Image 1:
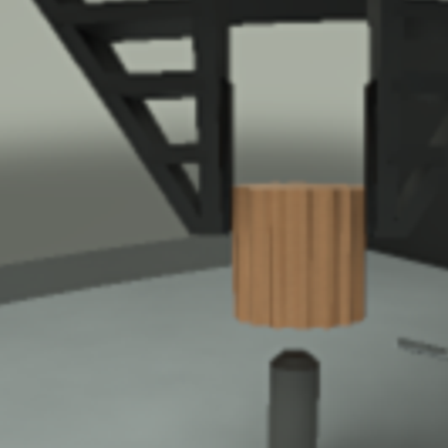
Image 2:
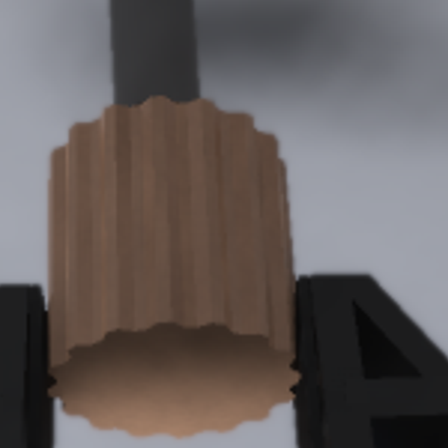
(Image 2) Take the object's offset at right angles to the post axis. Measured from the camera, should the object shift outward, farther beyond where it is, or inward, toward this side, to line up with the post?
Outward
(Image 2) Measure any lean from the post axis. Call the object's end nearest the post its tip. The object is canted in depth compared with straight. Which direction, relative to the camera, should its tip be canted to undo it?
Toward the camera
